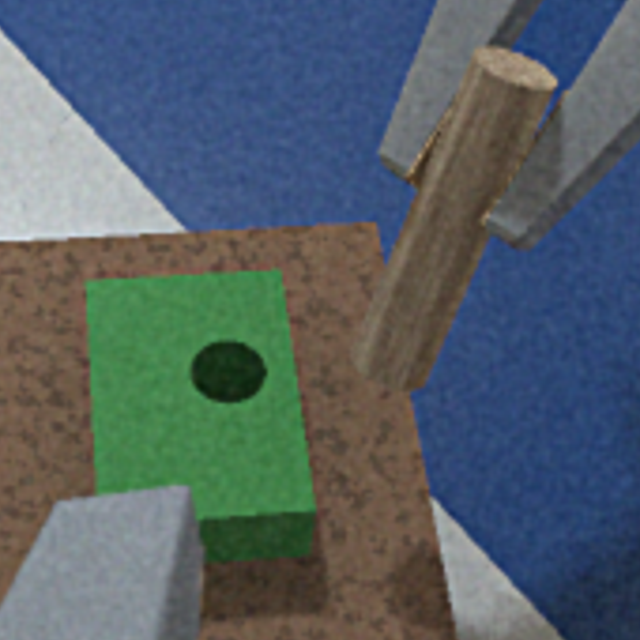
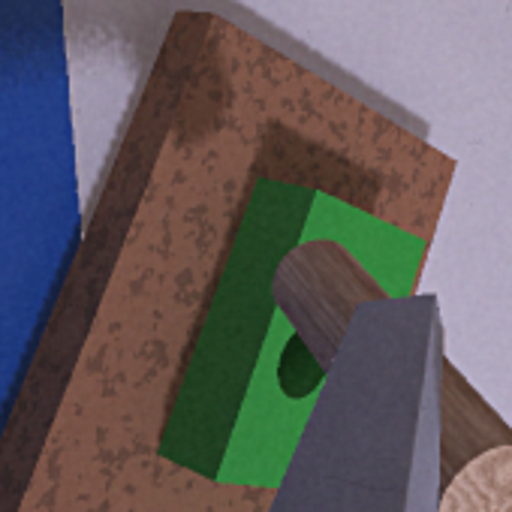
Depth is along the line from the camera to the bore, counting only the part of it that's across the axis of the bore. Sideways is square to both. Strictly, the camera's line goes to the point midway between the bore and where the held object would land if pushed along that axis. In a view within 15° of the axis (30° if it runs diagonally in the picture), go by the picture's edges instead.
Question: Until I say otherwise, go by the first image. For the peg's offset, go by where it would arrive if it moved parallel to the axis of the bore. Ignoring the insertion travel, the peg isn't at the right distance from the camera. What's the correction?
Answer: Move it farther from the camera.

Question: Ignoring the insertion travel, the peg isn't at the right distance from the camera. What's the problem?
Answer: It's too close to the camera.

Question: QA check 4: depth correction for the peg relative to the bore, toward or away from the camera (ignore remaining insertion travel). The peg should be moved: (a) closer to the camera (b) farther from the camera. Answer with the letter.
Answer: b

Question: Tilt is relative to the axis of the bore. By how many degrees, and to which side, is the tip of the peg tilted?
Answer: 12.9° to the left

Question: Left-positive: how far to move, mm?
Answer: 31 mm

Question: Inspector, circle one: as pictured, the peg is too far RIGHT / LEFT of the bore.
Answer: Right

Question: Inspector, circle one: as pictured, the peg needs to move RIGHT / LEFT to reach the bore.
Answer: Left

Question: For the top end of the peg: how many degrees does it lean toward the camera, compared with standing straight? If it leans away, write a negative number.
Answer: -23.1°

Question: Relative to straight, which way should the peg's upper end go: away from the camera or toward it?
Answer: Its upper end should go toward the camera.

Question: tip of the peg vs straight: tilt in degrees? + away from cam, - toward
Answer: -23.1°
